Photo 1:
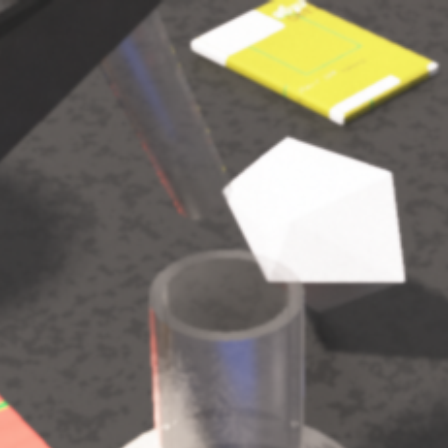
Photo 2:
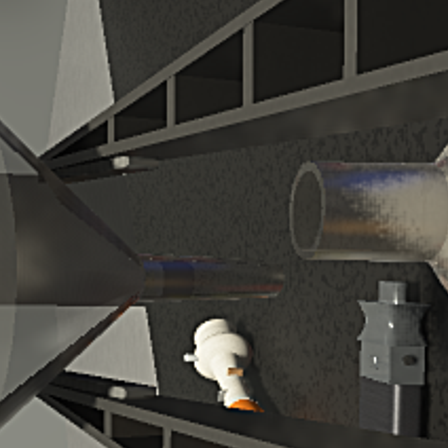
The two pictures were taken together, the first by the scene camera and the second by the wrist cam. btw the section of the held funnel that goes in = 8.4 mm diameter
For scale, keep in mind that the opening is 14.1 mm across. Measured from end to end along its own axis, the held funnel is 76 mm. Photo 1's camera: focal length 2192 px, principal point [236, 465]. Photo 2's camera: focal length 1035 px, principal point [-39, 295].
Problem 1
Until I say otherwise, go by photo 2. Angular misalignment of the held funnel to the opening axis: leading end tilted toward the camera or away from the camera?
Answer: Away
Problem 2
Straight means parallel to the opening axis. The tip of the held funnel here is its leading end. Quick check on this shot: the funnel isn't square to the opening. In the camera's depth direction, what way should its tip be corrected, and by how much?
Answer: Toward the camera, 21°
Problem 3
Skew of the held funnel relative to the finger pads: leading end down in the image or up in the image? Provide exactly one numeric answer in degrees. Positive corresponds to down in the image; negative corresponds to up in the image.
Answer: 0
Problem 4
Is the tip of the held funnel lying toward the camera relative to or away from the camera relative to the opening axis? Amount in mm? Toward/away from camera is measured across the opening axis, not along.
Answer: 3.8 mm away
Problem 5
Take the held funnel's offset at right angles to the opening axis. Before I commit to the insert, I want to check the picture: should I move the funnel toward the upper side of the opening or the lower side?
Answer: Move it toward the upper side in the picture.
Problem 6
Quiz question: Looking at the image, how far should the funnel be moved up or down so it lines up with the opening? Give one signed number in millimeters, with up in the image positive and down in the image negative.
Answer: +12.2 mm
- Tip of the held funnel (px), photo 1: [204, 197]
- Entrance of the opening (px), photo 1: [226, 294]
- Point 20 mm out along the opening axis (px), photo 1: [222, 139]
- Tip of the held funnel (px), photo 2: [271, 278]
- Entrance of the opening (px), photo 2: [306, 210]
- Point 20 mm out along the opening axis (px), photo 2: [194, 209]
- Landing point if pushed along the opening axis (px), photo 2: [296, 279]
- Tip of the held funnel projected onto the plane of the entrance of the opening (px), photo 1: [205, 230]
